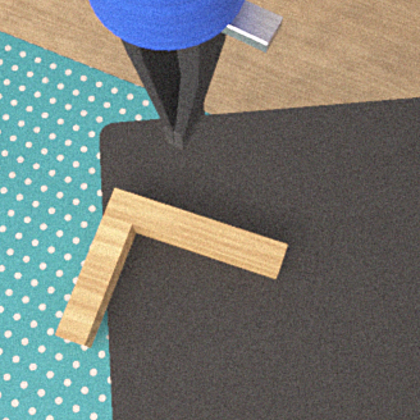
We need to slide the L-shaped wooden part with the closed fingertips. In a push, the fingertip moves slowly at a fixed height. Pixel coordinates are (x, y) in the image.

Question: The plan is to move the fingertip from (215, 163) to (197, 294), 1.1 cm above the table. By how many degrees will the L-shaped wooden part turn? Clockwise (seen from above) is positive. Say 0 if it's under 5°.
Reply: 40
